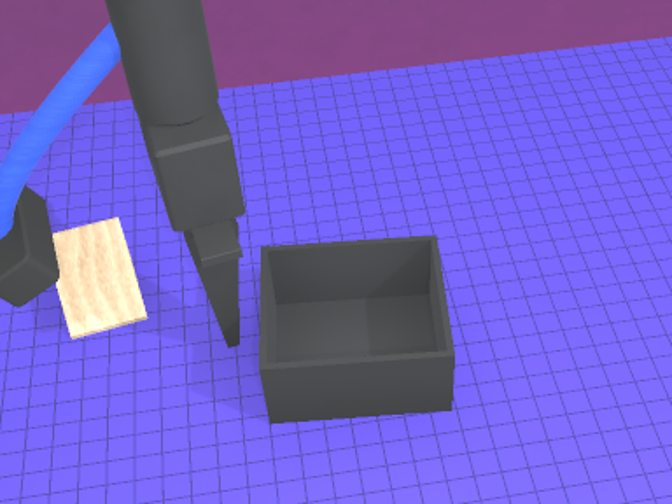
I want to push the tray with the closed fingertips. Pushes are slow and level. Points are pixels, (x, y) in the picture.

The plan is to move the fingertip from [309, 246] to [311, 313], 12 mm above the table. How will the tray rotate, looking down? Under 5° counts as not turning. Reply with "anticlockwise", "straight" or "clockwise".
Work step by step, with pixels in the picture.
In the picture, it goes mostly down.
The center of mass is at [355, 333]. Projected to the push's height, it's at [356, 342].
The push's line passes left of the center of mass.
Pushing down, left of the center of mass, turns it counterclockwise.
Answer: anticlockwise
